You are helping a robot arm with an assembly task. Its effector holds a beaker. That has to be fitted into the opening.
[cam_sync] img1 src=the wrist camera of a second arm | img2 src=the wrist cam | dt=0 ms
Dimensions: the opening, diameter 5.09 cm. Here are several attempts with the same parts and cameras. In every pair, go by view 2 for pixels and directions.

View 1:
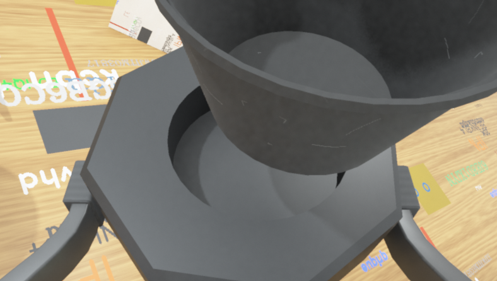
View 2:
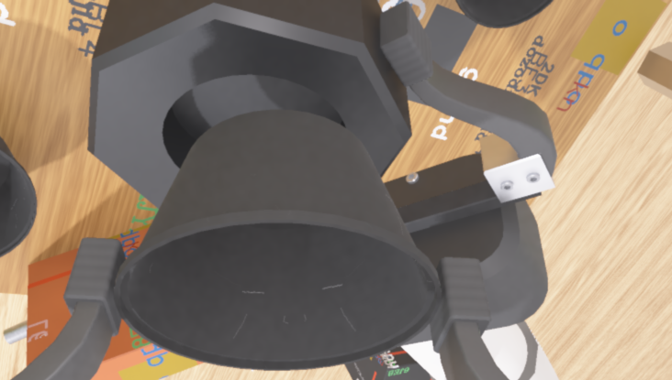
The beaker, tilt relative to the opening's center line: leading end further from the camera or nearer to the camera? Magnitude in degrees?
1° further
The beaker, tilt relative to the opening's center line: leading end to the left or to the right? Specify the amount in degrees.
1° left
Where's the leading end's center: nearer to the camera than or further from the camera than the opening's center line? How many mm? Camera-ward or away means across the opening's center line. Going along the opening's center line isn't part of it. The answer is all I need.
7.1 mm nearer
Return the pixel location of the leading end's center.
[278, 176]
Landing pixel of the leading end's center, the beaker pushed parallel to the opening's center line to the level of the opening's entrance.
[280, 128]

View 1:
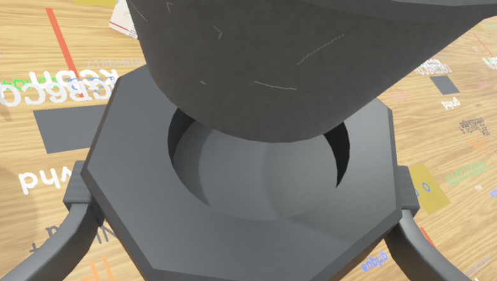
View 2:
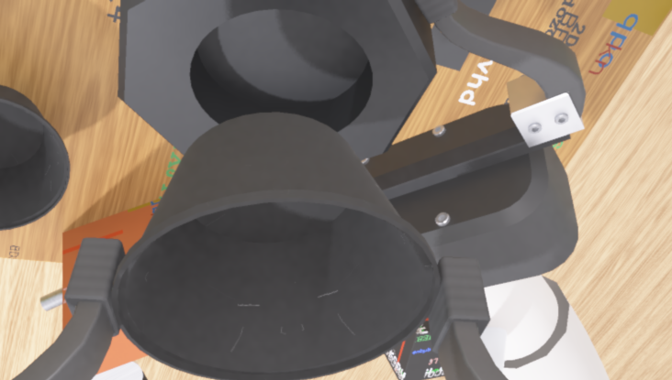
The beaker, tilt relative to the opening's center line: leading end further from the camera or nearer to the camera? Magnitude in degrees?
9° further
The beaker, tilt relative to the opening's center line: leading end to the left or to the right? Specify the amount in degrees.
6° left
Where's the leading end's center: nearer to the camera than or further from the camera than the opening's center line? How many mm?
3.4 mm further
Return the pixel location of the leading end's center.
[268, 184]
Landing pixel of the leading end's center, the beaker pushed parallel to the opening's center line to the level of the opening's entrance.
[275, 93]

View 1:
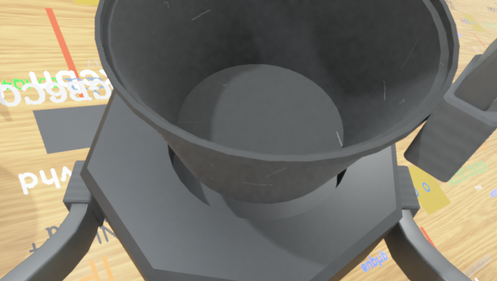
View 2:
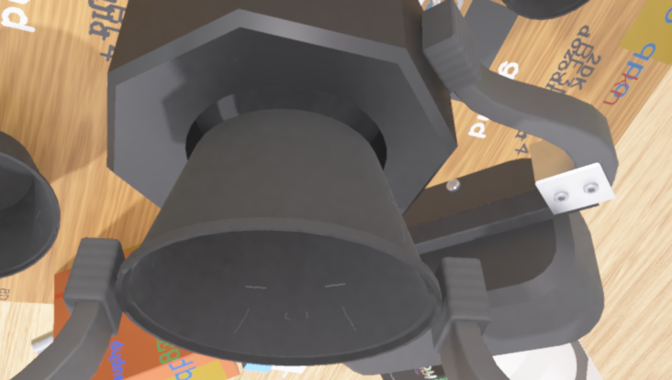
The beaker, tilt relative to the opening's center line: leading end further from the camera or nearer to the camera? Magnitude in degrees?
0°
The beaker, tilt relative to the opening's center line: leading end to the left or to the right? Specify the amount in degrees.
0°
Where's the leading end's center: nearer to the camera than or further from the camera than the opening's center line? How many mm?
0.0 mm
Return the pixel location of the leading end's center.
[285, 173]
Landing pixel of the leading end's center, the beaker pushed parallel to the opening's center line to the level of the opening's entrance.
[285, 159]

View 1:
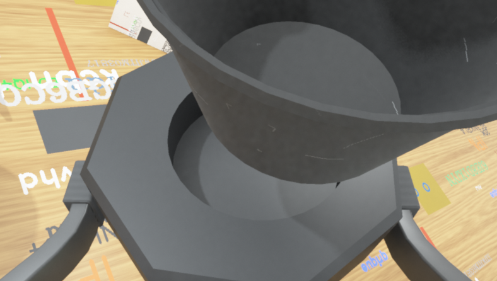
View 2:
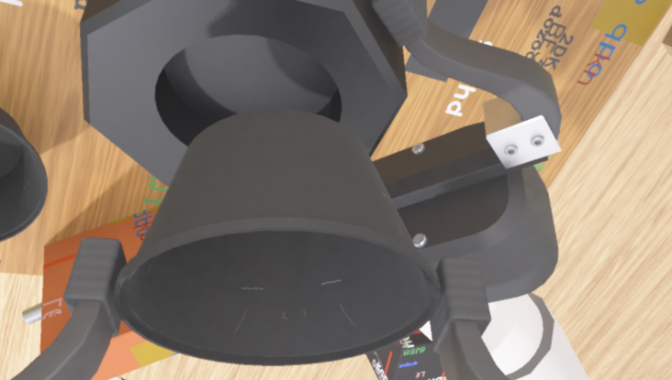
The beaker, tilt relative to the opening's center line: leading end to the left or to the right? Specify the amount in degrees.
3° left
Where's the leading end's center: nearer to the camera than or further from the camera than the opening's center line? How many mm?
2.5 mm nearer
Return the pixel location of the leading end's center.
[276, 173]
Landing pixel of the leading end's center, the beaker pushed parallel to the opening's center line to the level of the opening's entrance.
[280, 105]

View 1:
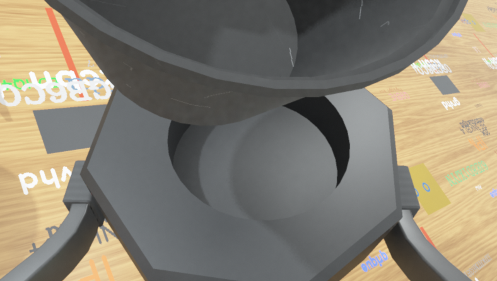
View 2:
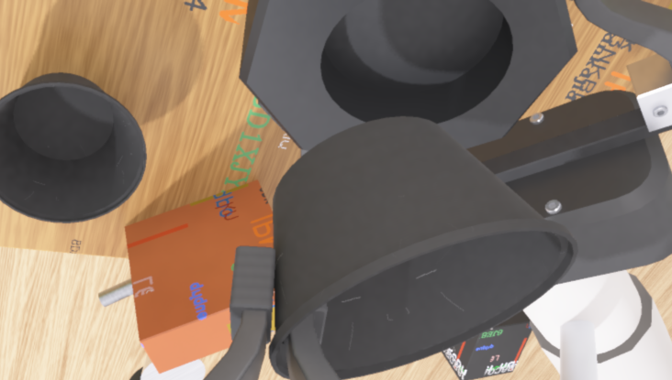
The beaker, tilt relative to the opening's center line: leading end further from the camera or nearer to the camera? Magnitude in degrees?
6° nearer
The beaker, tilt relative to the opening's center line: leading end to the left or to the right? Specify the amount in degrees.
18° left
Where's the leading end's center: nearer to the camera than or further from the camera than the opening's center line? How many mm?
3.7 mm further
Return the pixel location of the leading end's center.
[362, 182]
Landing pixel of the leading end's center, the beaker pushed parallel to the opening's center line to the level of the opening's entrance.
[358, 81]
